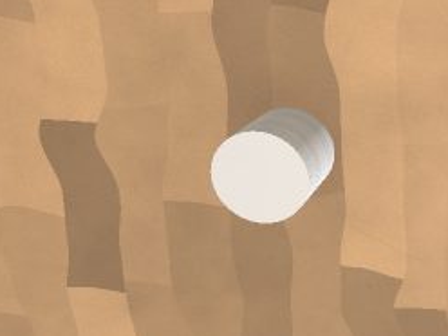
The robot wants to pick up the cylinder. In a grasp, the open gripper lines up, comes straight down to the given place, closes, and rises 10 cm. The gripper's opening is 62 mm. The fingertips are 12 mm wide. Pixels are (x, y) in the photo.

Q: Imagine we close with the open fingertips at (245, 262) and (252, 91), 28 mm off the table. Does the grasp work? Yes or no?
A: Yes
